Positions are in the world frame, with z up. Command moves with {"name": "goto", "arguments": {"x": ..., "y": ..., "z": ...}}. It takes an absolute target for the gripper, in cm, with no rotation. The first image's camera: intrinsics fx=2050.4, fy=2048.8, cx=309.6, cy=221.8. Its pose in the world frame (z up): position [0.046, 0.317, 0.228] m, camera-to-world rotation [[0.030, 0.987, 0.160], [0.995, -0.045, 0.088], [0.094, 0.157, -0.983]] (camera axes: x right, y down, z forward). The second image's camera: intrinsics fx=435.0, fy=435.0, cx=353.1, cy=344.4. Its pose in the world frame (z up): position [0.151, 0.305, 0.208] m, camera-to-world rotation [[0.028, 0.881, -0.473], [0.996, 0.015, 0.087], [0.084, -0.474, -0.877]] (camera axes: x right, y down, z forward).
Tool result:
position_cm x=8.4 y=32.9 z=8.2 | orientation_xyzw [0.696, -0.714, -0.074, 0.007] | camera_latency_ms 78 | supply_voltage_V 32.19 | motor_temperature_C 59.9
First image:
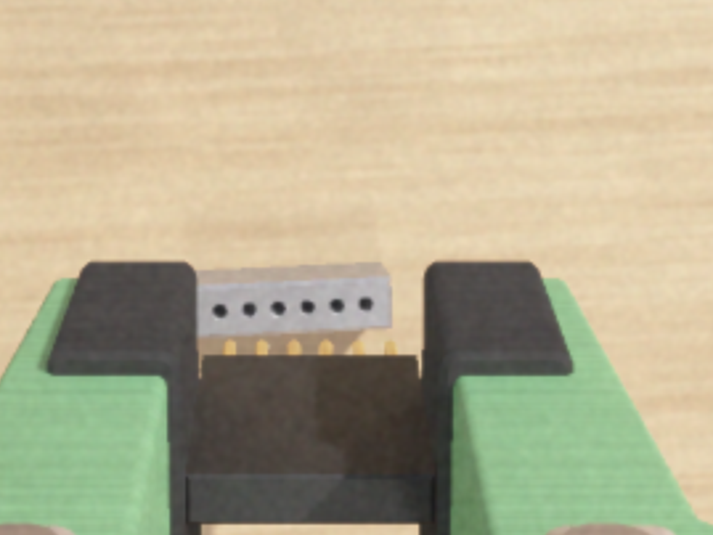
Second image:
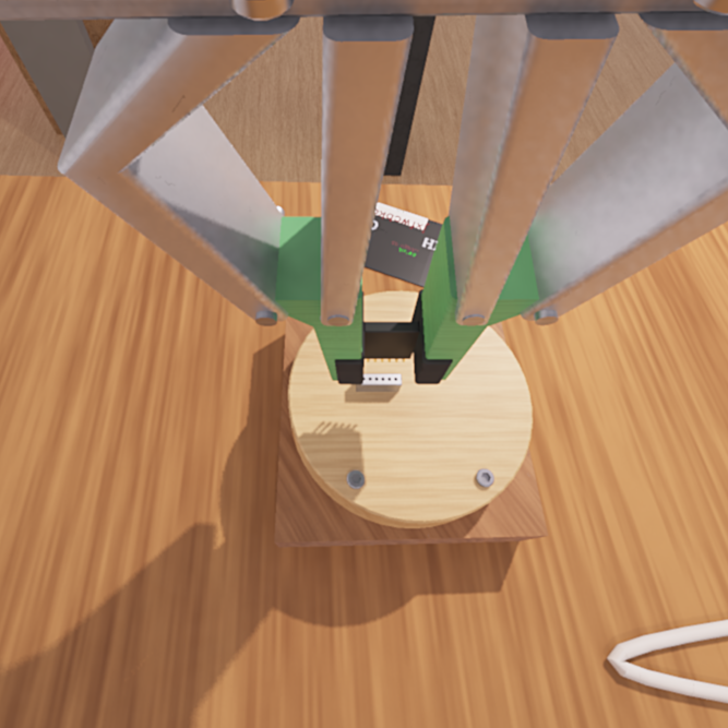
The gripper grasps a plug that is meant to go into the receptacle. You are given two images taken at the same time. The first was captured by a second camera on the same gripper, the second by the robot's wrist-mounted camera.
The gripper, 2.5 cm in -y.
{"name": "goto", "arguments": {"x": 8.4, "y": 30.4, "z": 8.2}}

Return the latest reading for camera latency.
78 ms

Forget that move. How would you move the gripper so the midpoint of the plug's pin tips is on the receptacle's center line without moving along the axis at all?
{"name": "goto", "arguments": {"x": 8.4, "y": 32.9, "z": 8.2}}
